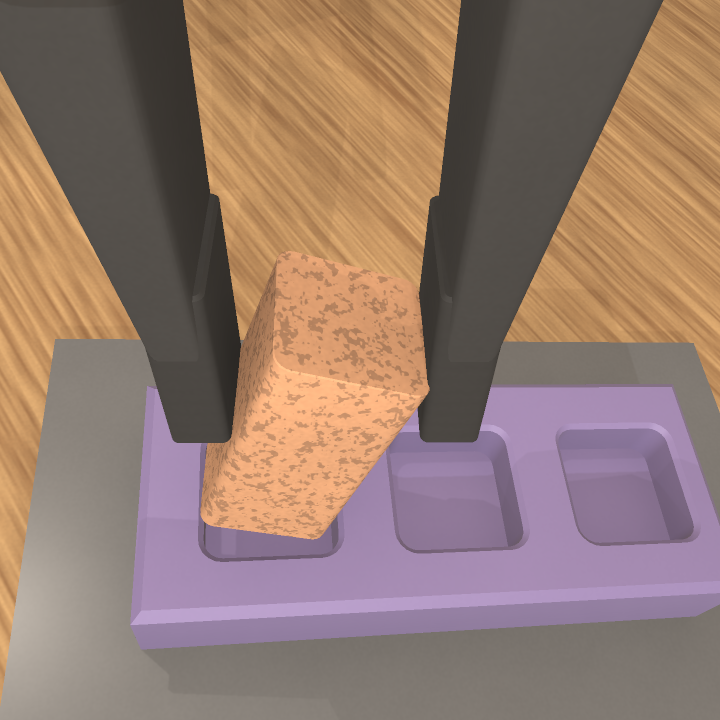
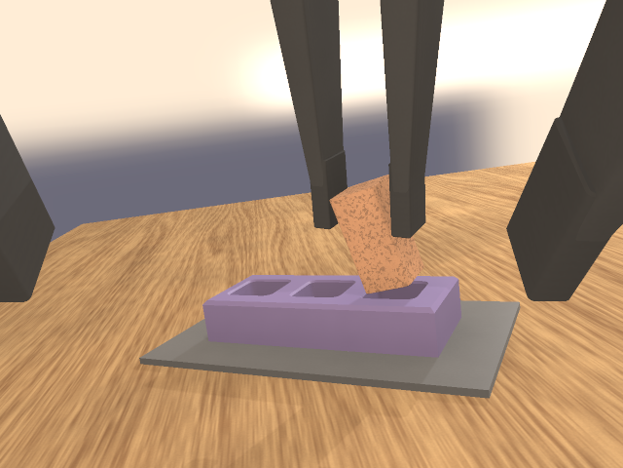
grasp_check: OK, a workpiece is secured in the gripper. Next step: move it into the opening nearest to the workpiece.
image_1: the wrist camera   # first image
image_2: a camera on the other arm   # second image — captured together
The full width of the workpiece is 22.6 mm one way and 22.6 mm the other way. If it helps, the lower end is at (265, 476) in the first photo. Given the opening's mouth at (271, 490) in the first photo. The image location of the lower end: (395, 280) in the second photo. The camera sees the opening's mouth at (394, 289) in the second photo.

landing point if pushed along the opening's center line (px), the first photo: (264, 486)

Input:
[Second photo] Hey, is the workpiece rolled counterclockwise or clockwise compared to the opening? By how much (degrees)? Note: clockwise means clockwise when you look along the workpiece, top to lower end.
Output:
clockwise, 4.6°
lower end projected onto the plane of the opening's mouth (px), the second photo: (396, 290)

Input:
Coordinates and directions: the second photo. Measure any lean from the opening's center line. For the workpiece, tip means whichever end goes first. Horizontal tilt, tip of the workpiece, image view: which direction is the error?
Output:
Right

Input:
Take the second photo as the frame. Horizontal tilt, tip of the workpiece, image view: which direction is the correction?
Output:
Left
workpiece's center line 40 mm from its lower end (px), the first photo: (339, 344)
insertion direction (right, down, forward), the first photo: [-0.14, 0.54, 0.83]
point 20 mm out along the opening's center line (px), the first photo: (276, 443)
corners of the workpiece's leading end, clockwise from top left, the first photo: (210, 415), (323, 435), (324, 541), (198, 524)
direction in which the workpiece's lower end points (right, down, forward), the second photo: [0.37, 0.91, 0.17]

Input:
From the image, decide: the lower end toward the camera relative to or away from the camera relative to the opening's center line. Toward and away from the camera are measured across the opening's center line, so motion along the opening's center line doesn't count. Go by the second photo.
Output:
toward

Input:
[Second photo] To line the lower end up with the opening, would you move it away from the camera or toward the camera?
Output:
away
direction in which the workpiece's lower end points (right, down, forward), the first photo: [-0.36, 0.60, 0.71]
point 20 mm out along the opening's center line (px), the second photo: (390, 247)
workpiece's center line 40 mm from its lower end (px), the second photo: (364, 198)
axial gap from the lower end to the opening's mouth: 4.7 mm
